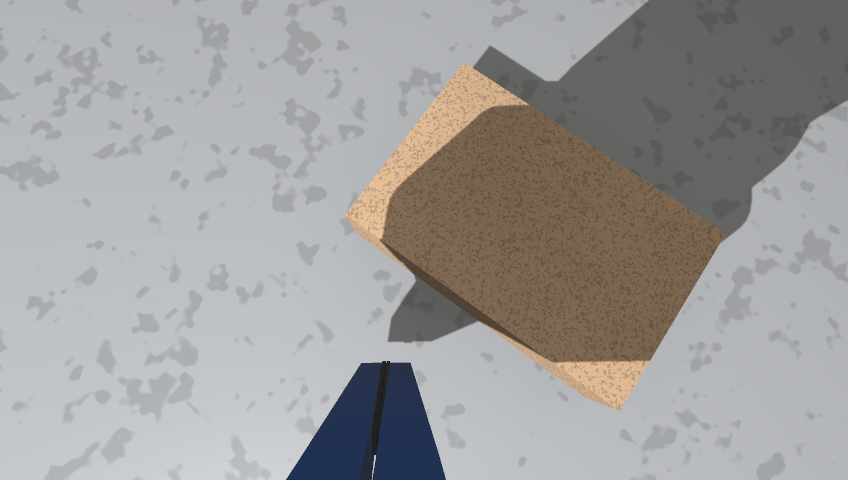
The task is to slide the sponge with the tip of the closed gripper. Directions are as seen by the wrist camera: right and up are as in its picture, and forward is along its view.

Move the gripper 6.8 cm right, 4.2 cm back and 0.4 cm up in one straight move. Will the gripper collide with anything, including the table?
No.

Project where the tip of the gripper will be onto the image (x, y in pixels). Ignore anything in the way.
(657, 403)
